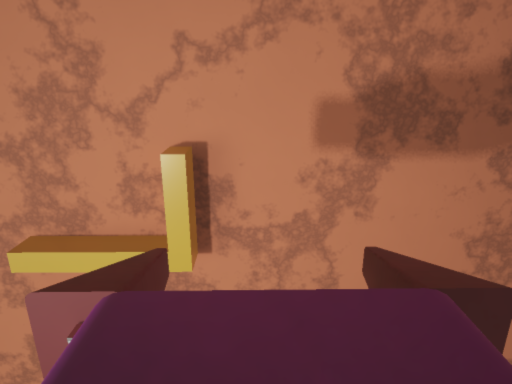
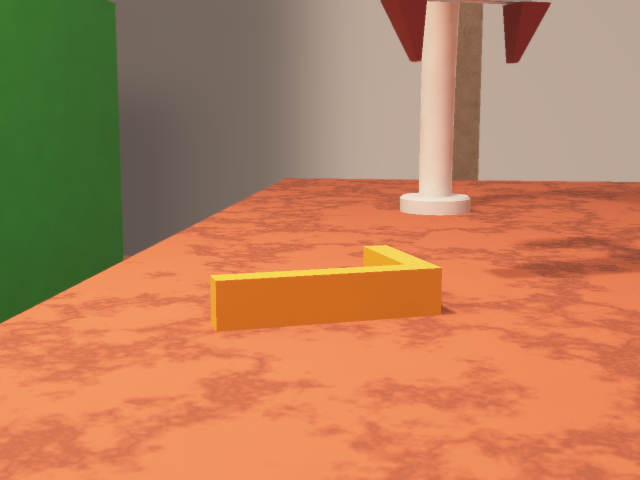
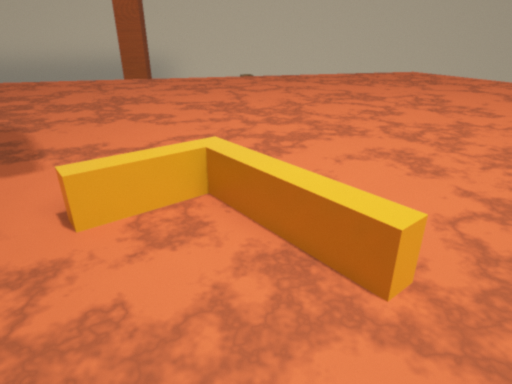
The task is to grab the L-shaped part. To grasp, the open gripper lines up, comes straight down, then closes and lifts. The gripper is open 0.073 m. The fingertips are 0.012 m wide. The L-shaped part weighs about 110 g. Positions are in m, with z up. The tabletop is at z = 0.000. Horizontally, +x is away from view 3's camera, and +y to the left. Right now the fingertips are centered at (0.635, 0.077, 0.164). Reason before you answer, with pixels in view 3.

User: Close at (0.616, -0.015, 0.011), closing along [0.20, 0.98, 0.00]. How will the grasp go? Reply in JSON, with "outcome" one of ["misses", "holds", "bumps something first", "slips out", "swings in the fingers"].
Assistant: Open fingertips: (148, 175) and (259, 183)
Their height above the table: 0.011 m
Way in: a finger hits the L-shaped part at (258, 154).
Answer: {"outcome": "bumps something first"}
